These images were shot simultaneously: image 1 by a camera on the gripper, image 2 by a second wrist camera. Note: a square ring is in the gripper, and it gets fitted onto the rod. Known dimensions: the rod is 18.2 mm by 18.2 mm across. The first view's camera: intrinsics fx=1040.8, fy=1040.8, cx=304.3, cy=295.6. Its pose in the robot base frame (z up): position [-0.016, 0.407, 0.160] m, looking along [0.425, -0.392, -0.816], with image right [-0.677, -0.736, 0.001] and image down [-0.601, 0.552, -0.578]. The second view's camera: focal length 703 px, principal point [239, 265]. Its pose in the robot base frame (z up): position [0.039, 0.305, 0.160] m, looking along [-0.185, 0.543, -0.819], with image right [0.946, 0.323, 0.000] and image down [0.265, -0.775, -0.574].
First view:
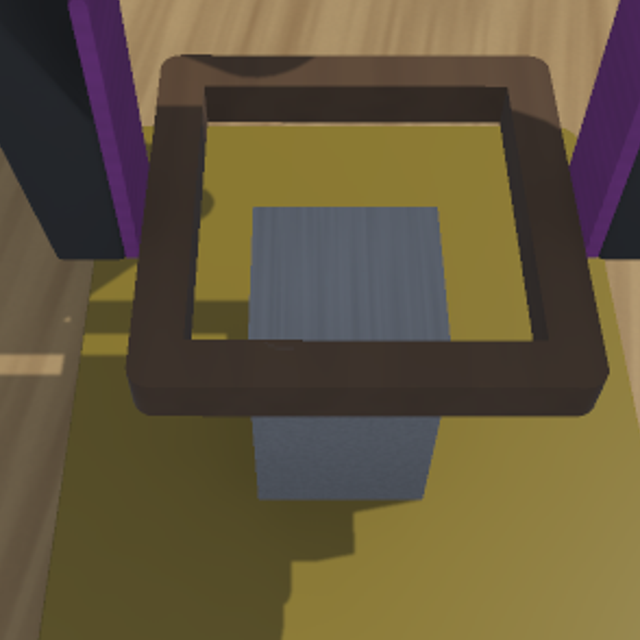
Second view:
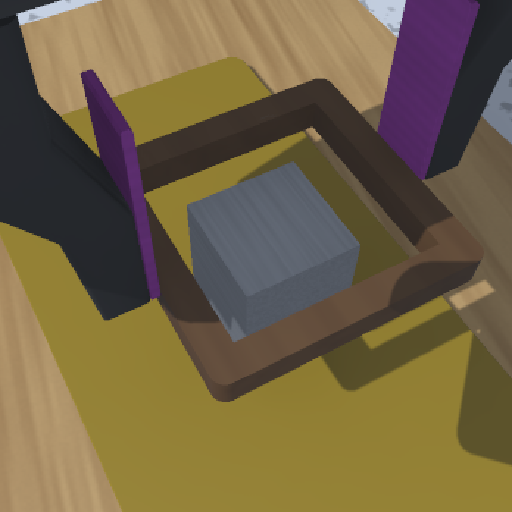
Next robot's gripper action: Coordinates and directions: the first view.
It's lined up and straight, so guide it straight on.

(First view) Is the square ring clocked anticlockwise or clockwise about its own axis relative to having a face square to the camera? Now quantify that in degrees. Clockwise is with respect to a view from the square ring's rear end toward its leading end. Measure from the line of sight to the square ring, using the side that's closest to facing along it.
Anticlockwise, 5°
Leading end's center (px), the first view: [358, 236]
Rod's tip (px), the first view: [347, 280]
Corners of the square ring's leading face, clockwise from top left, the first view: [167, 91], [537, 92], [598, 418], [131, 417]
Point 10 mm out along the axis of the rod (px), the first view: [351, 211]
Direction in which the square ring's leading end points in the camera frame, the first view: [0.00, 0.58, 0.81]
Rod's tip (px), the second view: [271, 224]
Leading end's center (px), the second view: [277, 230]
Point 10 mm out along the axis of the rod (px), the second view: [274, 177]
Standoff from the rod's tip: 0.27 cm
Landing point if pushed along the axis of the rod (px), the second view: [277, 242]
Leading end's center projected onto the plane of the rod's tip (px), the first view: [356, 254]

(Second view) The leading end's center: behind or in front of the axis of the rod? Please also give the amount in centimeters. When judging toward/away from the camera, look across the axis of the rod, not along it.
In front, 0.31 cm

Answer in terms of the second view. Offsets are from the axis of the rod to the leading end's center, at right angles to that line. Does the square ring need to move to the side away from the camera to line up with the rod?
Yes
